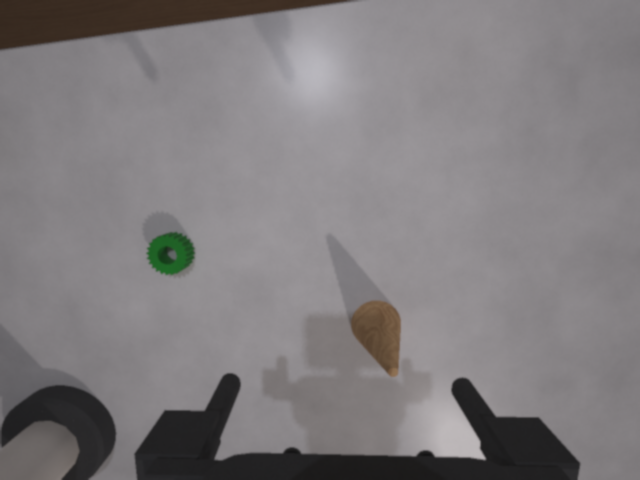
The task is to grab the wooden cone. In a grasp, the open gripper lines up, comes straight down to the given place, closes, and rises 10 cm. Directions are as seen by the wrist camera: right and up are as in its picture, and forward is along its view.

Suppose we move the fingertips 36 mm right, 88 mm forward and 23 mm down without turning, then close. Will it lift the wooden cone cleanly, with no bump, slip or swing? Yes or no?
Yes

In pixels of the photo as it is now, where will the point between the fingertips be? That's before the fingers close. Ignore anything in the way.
(387, 361)
